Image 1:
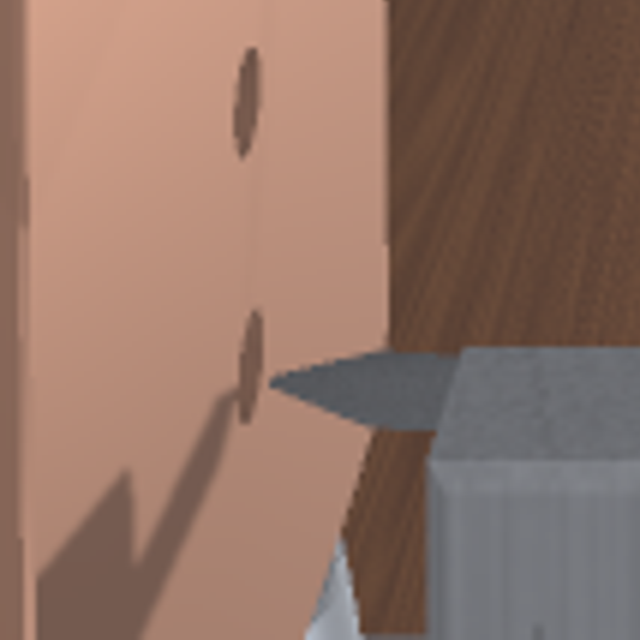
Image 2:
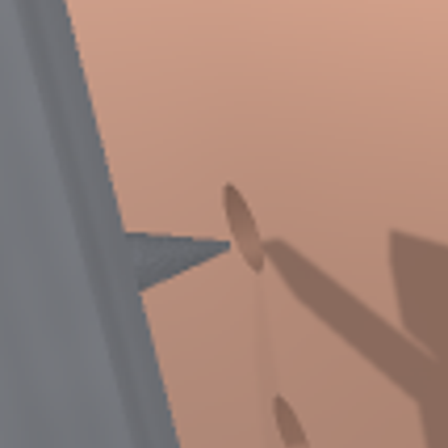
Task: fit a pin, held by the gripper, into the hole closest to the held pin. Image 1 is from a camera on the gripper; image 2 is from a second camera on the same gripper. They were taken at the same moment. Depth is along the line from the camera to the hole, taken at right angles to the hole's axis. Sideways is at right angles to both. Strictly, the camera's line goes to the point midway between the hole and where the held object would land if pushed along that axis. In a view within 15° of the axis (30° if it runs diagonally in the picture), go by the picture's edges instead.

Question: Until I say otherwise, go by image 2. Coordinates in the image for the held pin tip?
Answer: (229, 245)
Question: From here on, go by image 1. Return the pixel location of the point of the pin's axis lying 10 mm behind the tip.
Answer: (422, 392)
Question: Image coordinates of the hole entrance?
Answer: (251, 366)
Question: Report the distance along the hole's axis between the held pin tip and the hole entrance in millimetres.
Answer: 1.8 mm
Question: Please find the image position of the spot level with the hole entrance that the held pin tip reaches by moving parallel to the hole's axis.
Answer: (243, 381)
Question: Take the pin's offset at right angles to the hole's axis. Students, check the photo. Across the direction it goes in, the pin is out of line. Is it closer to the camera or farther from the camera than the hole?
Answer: Closer
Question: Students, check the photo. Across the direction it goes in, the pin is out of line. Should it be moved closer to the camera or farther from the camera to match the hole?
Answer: Farther
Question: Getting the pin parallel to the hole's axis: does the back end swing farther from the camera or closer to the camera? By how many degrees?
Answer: 7° closer
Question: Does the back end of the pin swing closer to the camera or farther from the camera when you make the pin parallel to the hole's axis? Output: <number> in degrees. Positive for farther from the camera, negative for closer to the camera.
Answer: -7
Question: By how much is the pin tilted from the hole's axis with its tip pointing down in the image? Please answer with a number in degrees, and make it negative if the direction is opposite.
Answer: -4
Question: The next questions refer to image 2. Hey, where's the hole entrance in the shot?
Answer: (243, 227)
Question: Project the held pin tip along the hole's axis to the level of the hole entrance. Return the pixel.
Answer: (254, 237)
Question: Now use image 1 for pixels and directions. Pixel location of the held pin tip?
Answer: (270, 381)
